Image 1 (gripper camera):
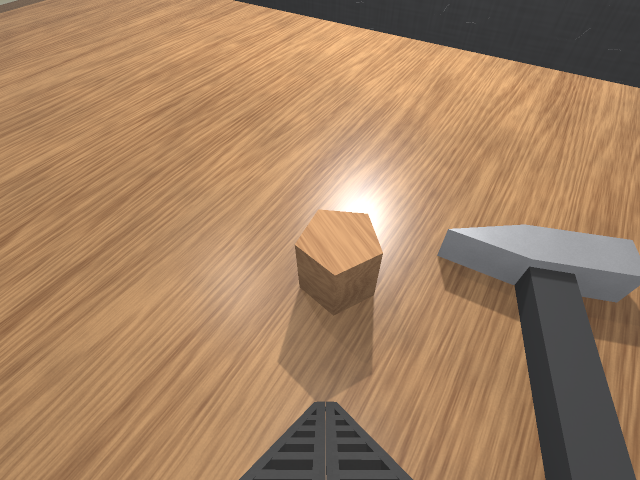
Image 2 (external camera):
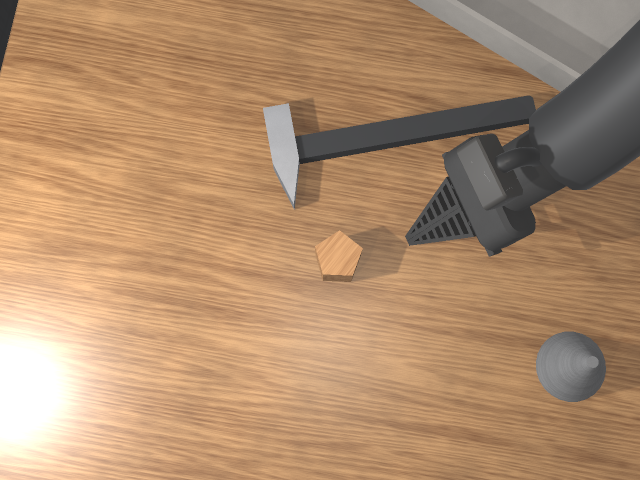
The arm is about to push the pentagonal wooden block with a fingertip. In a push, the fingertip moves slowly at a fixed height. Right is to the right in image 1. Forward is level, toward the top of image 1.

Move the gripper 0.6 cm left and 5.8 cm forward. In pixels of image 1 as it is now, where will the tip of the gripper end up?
[312, 289]

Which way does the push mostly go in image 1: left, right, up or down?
up

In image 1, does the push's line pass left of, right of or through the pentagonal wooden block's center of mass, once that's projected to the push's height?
Left of it

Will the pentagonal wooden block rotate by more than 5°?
Yes
